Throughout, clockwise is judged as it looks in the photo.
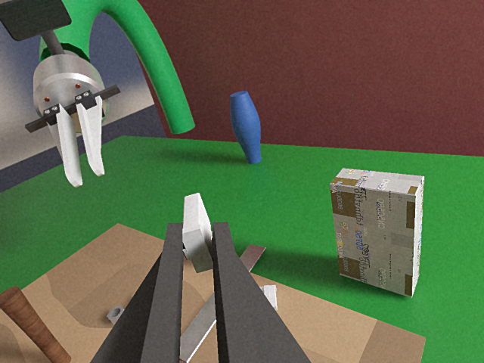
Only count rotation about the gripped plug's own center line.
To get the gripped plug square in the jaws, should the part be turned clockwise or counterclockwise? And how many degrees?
clockwise, 18°
